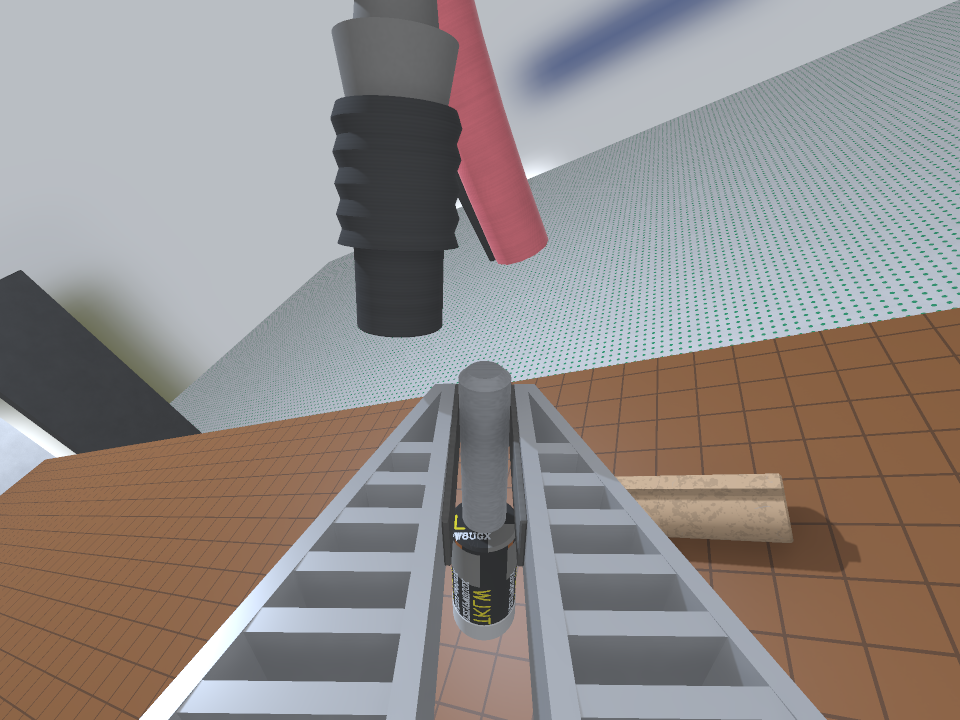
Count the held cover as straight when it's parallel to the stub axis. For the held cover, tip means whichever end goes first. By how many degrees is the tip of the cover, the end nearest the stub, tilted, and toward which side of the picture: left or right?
4° to the left
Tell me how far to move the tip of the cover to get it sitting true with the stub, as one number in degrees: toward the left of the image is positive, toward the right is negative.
-4°
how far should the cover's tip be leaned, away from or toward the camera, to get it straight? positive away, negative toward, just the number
+9°
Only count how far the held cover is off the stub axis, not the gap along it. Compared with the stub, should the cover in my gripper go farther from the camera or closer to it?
It should go closer to the camera.
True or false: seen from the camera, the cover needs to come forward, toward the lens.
True
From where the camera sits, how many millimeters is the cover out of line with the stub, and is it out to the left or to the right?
15.2 mm, to the left
